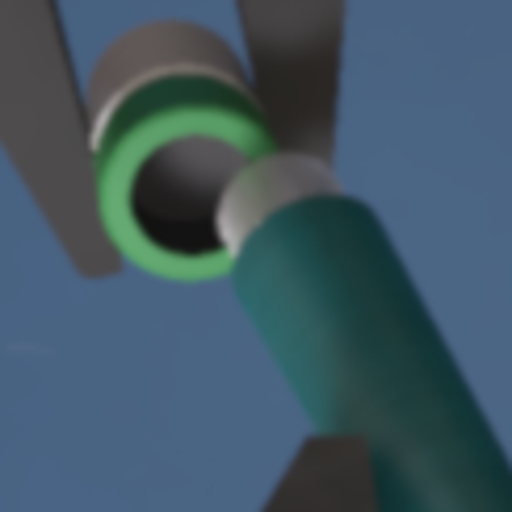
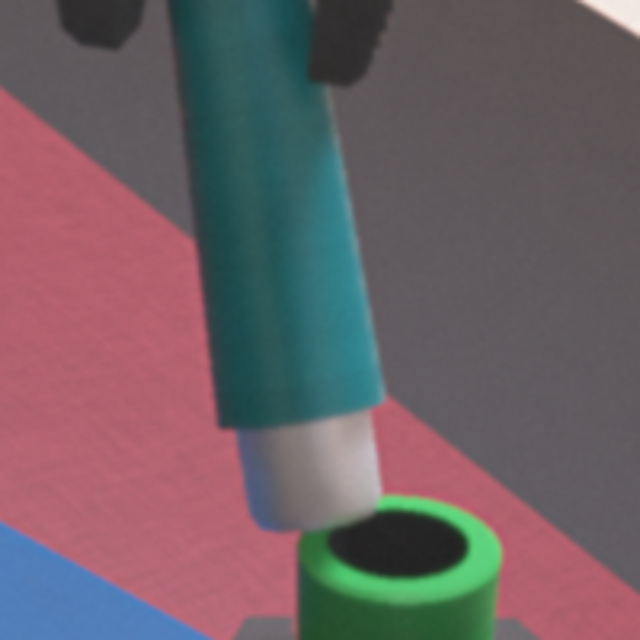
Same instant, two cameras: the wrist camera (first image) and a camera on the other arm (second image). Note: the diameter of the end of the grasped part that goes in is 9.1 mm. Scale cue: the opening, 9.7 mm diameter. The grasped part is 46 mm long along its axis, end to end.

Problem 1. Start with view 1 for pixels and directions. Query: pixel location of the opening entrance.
(194, 196)
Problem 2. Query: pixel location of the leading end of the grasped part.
(274, 198)
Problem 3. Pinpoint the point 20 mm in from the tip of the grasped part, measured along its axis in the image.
(376, 379)
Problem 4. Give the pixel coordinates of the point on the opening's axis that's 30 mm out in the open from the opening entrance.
(244, 381)
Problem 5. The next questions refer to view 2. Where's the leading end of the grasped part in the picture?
(316, 517)
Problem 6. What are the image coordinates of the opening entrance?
(398, 542)
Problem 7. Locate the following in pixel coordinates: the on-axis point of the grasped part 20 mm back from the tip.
(271, 219)
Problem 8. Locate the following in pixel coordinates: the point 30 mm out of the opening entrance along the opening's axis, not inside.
(423, 89)
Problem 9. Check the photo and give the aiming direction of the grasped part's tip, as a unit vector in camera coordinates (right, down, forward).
[0.17, 0.96, 0.22]
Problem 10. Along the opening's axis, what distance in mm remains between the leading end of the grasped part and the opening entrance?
2 mm
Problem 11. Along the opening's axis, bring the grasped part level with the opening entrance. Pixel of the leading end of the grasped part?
(315, 536)
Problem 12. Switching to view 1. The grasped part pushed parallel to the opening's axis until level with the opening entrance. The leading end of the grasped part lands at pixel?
(271, 190)
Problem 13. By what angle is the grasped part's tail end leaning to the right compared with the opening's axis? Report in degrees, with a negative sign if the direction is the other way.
7
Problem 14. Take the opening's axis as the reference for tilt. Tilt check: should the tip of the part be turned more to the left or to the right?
right
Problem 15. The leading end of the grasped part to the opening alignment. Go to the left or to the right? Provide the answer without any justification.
left
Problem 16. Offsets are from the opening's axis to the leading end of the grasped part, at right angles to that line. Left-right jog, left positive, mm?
5 mm
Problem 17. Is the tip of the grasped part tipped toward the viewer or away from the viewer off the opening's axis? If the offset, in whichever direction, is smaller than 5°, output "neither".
toward
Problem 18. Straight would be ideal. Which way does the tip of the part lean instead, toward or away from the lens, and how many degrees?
Toward the lens, 19°
